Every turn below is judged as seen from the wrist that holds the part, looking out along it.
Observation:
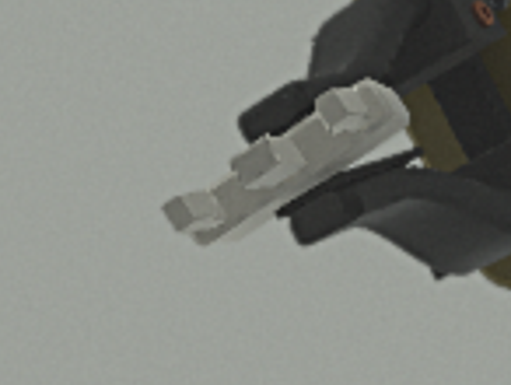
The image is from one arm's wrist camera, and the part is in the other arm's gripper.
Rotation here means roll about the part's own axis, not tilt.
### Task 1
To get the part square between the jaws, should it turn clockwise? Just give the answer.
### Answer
No
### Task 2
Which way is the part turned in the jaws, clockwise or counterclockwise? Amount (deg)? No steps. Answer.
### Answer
6° clockwise
